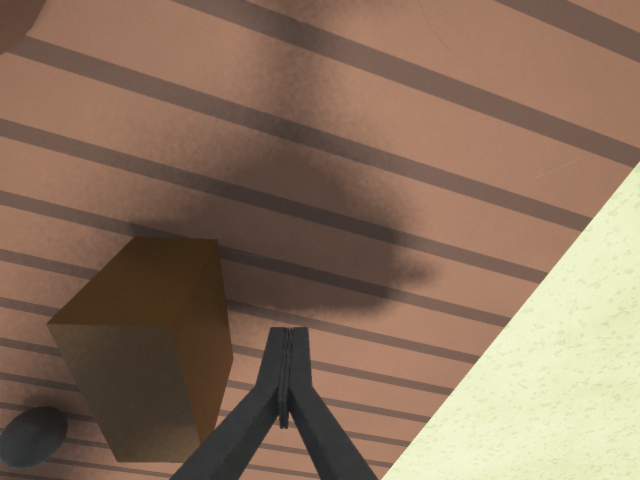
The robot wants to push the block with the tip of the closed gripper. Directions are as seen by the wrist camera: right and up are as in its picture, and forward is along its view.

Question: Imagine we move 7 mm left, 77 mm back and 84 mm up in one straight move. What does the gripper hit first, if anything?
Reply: Nothing

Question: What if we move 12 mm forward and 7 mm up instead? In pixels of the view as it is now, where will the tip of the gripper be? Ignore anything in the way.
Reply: (292, 317)

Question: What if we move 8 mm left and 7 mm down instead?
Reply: (270, 357)

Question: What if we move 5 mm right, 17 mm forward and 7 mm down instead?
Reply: (302, 343)

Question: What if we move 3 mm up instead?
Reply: (289, 333)

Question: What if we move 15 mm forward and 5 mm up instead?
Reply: (292, 320)
